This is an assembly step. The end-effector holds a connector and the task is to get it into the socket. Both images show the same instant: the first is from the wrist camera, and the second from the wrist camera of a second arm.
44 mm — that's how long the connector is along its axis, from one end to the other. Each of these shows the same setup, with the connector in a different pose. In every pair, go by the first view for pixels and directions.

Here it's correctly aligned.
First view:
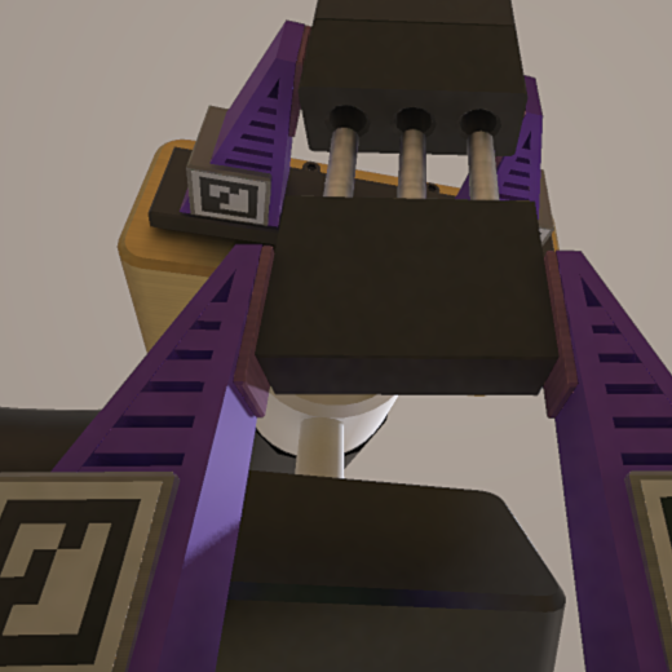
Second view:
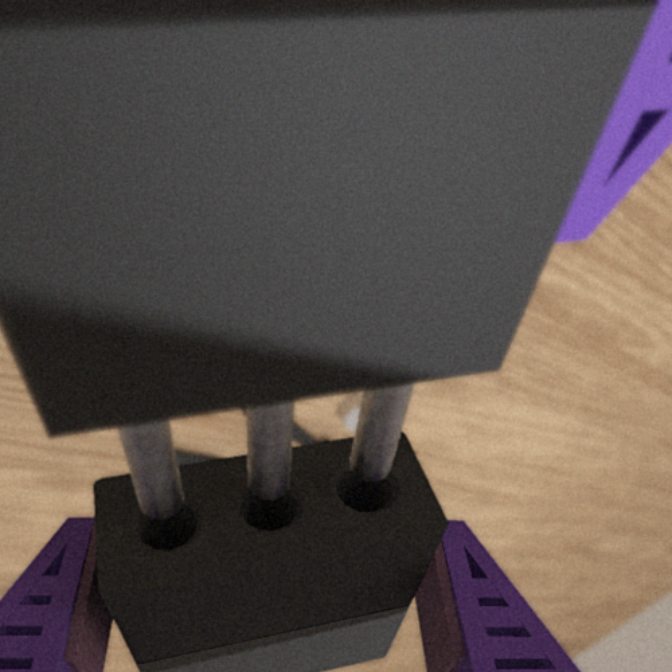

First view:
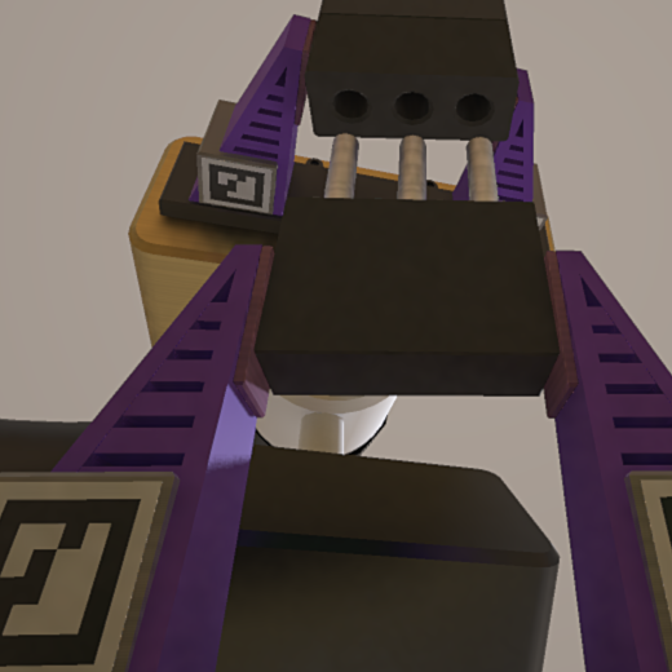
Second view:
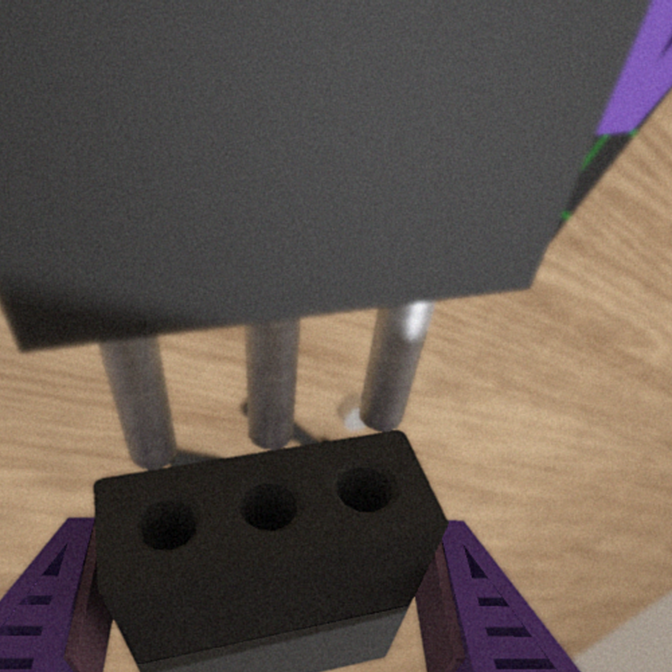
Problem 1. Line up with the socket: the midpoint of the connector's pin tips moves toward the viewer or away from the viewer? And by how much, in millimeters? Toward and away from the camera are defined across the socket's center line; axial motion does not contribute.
away, 0.8 mm
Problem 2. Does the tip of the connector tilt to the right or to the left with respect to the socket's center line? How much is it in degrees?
0°
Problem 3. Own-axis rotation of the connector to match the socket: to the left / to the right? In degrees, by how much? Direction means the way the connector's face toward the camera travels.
0°
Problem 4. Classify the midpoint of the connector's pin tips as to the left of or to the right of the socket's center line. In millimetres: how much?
right, 0.3 mm
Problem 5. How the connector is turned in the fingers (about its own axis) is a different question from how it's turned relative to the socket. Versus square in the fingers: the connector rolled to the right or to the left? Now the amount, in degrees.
0°
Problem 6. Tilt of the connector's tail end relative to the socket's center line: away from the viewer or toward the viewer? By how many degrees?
0°
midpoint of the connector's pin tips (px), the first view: (412, 145)
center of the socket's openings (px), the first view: (412, 108)
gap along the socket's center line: 11.4 mm

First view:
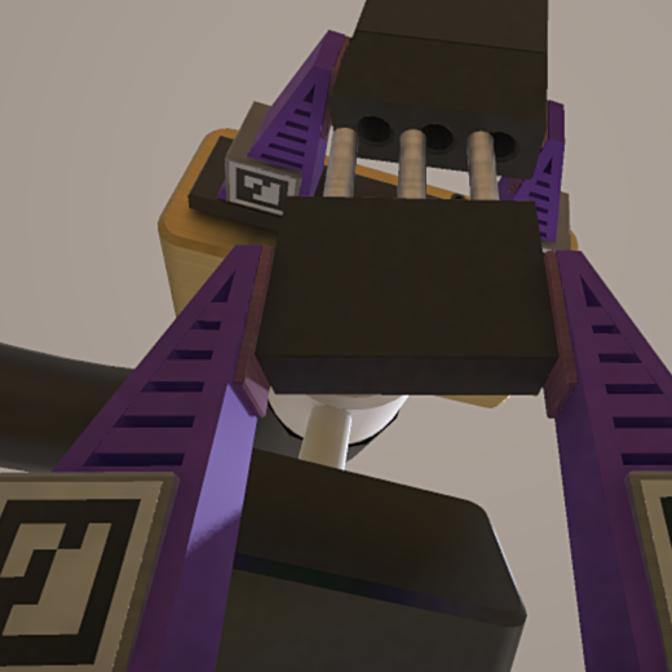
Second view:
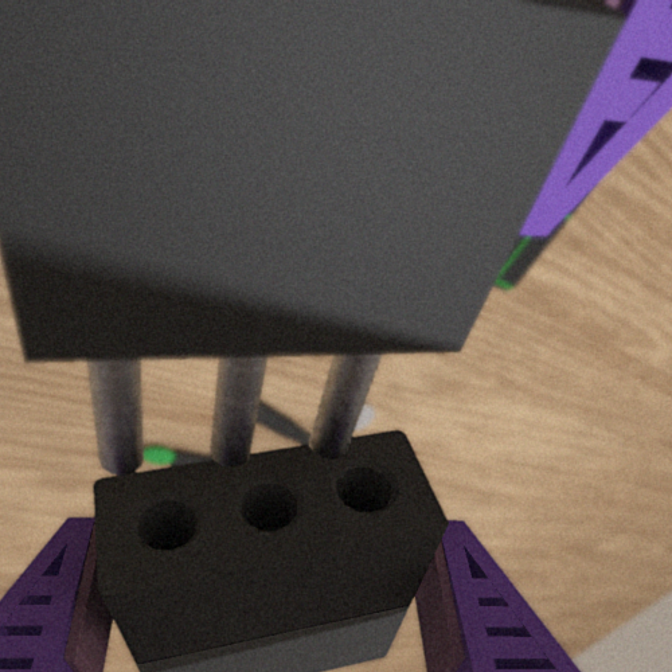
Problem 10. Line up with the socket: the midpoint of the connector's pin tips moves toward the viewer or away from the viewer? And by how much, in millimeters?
away, 4.1 mm
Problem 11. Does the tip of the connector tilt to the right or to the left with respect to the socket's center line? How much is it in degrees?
left, 8°
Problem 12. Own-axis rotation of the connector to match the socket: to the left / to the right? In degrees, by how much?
0°
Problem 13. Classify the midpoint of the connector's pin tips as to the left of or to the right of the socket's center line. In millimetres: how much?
left, 4.1 mm
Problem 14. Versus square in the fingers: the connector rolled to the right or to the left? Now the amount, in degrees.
0°
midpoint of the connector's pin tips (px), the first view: (413, 139)
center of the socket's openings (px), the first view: (435, 139)
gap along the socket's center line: 5.1 mm

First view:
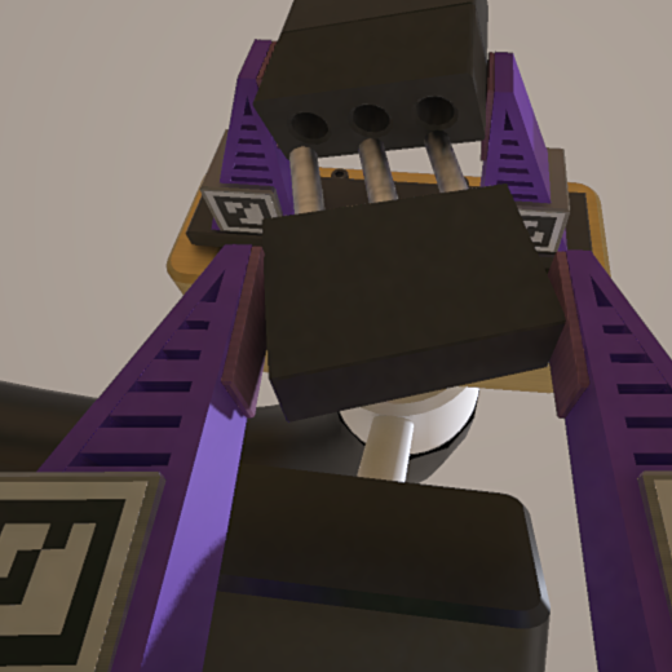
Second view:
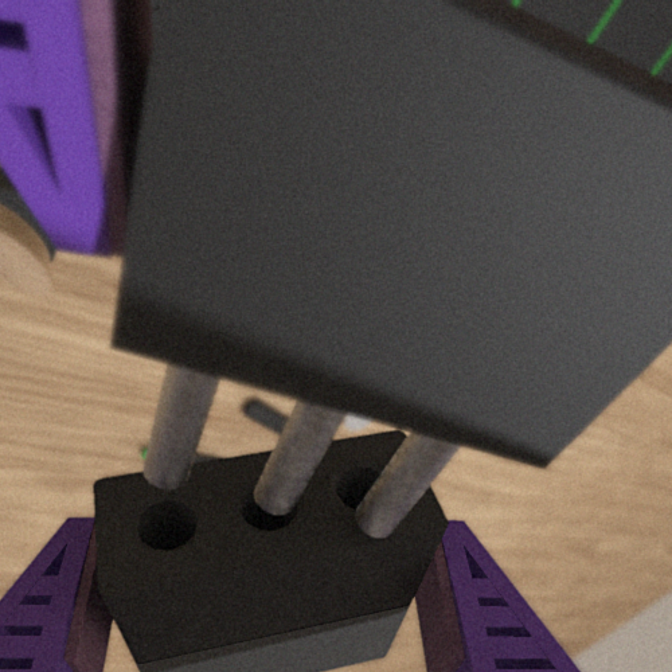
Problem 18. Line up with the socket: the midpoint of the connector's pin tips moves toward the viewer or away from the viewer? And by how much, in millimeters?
toward, 2.1 mm
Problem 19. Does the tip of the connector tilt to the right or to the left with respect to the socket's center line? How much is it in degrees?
left, 16°
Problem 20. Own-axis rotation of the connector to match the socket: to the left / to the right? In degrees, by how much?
left, 15°
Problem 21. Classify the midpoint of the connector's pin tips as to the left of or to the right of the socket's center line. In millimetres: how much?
right, 1.1 mm
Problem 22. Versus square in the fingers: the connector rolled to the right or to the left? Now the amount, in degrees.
0°
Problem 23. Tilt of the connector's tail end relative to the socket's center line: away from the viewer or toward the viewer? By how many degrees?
toward, 8°
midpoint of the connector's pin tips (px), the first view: (371, 148)
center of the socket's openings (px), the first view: (370, 121)
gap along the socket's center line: 4.4 mm

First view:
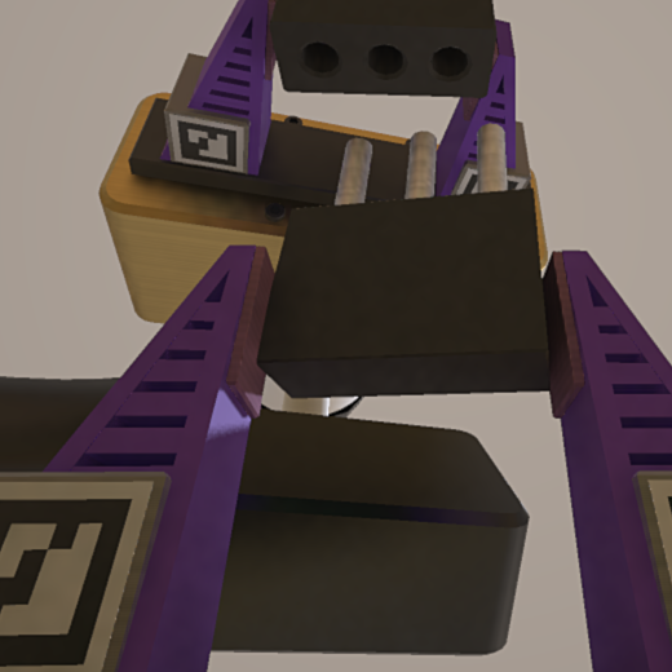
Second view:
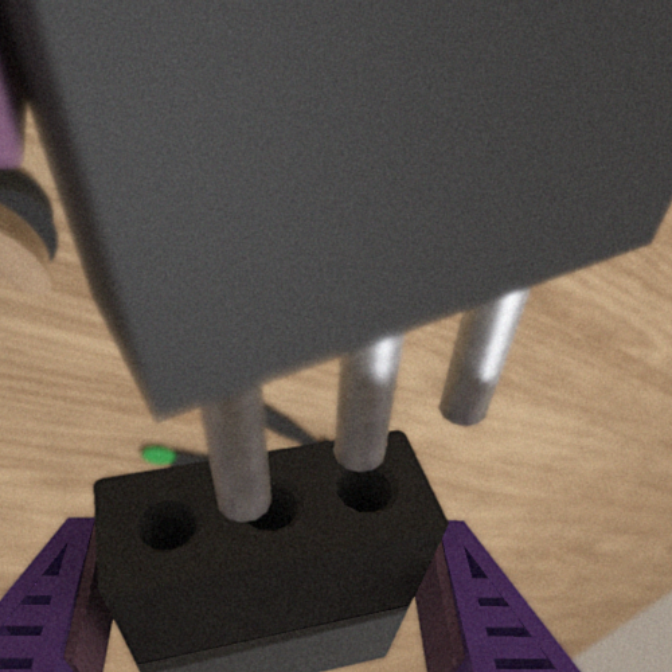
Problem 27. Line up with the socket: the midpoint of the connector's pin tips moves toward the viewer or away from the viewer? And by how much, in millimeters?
toward, 5.6 mm
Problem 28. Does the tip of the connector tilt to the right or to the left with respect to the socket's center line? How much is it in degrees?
right, 3°
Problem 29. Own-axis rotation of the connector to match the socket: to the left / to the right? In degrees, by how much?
right, 13°
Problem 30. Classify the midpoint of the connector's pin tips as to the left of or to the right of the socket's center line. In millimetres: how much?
right, 7.5 mm
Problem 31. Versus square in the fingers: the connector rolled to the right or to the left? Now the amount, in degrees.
left, 13°
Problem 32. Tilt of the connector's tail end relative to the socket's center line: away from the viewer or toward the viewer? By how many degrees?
toward, 2°
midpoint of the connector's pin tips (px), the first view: (423, 140)
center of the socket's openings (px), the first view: (385, 62)
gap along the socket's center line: 14.2 mm

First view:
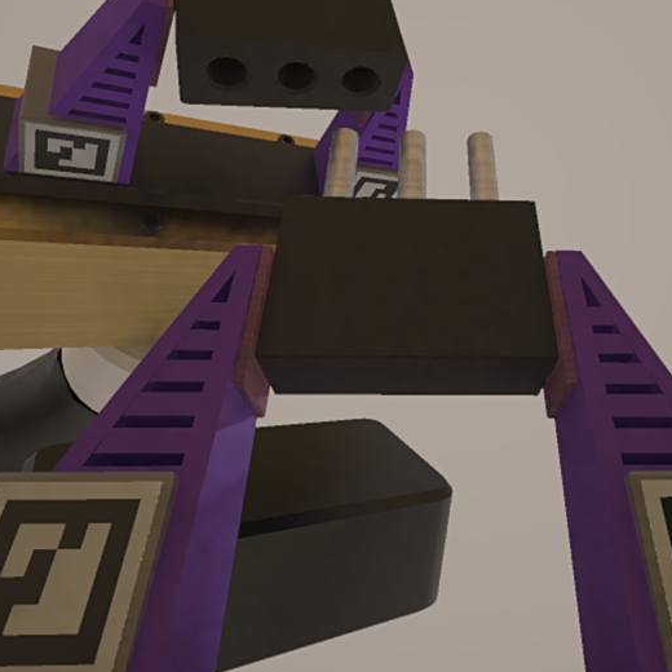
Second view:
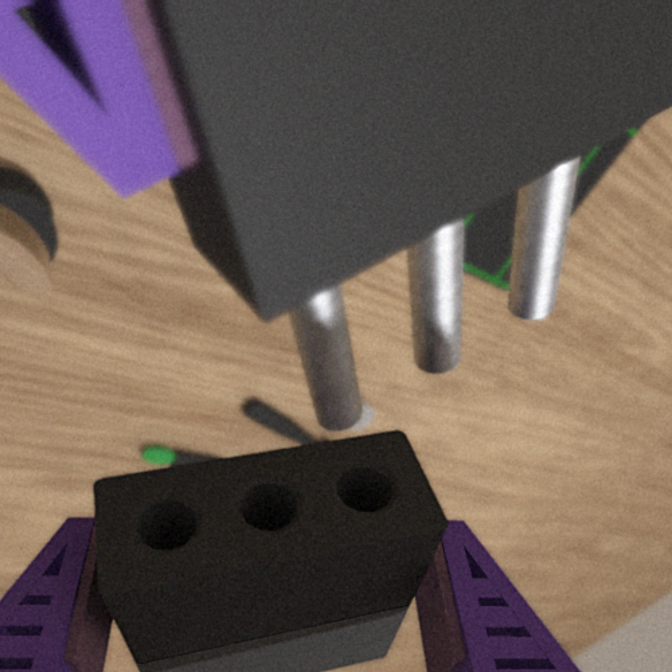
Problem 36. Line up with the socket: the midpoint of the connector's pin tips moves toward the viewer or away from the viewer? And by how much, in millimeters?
toward, 3.2 mm
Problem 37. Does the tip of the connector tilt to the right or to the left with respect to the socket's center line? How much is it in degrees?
right, 13°
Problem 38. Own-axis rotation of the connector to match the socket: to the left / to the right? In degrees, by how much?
right, 15°
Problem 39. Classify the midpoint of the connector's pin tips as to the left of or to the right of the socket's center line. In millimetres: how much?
right, 18.3 mm
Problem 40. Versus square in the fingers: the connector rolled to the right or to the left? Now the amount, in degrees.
0°
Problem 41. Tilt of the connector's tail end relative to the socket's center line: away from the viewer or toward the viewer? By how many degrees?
toward, 8°
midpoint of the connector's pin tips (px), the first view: (413, 139)
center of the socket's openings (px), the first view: (296, 78)
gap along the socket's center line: 16.4 mm
